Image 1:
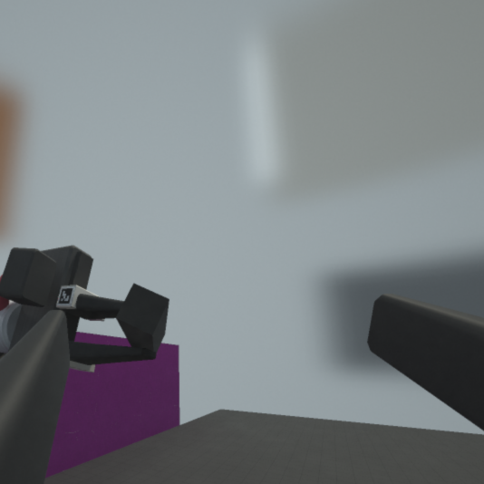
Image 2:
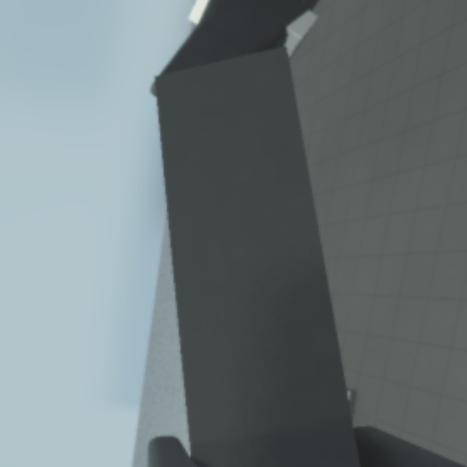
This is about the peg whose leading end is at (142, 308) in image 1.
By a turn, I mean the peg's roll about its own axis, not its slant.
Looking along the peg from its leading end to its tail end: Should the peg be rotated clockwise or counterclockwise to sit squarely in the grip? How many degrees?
17° counterclockwise
